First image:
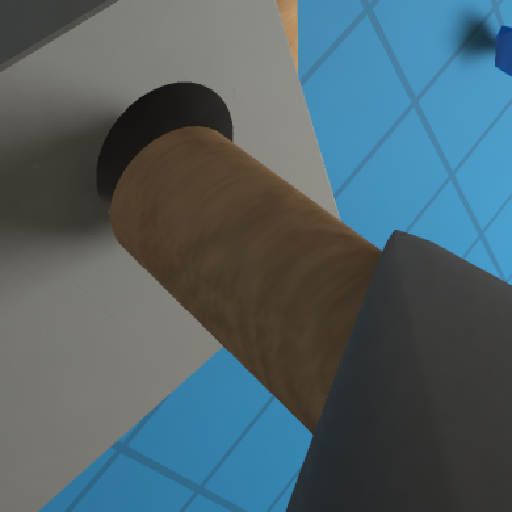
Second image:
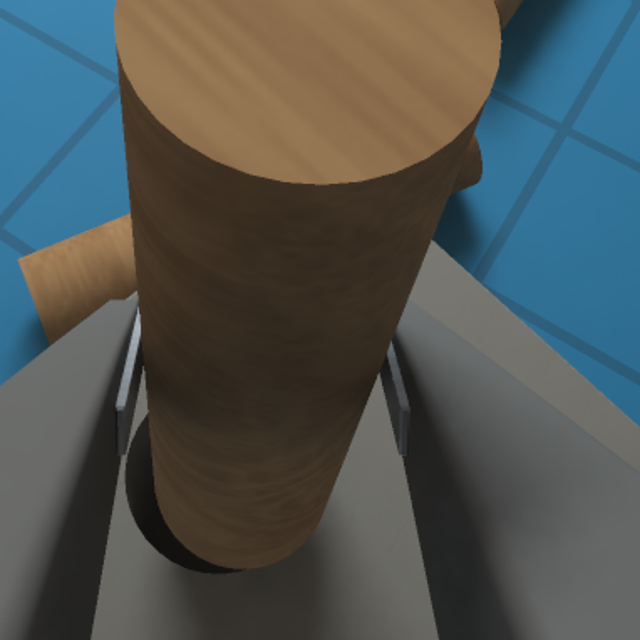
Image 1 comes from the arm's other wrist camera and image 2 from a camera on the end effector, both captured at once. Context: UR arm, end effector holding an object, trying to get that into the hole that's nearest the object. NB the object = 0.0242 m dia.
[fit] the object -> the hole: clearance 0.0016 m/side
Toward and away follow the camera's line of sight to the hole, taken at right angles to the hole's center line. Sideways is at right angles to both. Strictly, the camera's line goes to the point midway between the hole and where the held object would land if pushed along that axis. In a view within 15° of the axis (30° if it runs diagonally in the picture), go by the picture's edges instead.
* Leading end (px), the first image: (176, 192)
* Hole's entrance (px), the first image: (168, 156)
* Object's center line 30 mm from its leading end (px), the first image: (291, 289)
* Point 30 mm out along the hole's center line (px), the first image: (280, 235)
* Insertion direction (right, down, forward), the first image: [-0.70, -0.37, 0.61]
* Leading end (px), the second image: (242, 473)
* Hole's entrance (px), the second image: (219, 470)
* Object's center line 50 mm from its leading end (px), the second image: (262, 334)
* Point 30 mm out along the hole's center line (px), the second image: (214, 400)
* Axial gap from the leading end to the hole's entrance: 7.7 mm
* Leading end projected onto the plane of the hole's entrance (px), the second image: (242, 488)
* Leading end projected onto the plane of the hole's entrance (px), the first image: (151, 173)
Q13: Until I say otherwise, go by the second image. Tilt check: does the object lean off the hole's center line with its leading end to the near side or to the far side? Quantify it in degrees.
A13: 0°
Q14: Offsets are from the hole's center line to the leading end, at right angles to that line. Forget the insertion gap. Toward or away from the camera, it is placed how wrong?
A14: Too much toward the camera
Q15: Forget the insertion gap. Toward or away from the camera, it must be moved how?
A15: Away from the camera
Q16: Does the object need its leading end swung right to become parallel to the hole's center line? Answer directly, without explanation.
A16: Yes
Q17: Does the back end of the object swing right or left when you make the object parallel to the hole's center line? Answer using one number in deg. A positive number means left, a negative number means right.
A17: 3
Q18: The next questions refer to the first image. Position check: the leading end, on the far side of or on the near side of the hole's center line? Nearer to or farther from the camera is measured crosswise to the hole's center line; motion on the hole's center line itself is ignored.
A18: Near side
